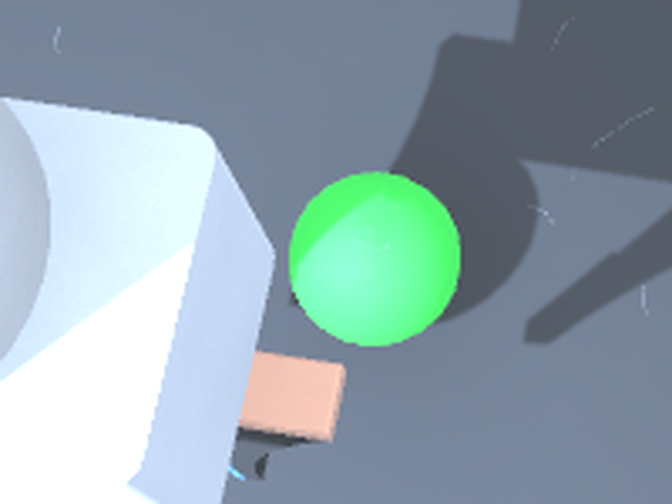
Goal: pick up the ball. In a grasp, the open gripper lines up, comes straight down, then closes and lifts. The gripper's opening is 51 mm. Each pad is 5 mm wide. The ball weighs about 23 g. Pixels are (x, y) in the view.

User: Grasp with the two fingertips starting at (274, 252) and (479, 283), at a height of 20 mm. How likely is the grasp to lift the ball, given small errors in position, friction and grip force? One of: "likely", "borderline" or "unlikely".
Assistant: likely
